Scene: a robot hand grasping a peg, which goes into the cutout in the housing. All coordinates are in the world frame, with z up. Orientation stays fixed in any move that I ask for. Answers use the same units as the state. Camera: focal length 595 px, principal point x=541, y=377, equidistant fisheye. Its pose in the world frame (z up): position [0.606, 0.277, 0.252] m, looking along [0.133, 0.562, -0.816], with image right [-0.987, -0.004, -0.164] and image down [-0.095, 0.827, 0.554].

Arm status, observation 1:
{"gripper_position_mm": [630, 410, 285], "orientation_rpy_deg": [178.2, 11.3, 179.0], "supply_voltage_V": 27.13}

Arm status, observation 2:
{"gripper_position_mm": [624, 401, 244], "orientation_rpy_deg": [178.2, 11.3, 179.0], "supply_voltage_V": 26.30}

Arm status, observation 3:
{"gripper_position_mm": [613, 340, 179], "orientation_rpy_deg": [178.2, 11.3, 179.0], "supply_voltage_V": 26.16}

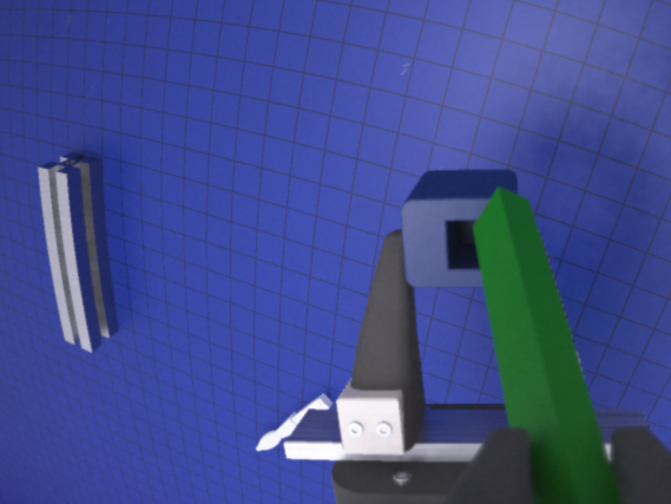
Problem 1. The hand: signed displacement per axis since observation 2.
[-11, -61, -65]
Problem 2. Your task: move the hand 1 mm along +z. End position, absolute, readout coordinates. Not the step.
[613, 340, 180]
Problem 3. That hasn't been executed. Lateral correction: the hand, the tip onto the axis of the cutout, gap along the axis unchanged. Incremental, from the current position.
[9, 9, 2]
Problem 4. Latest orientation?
[178.2, 11.3, 179.0]
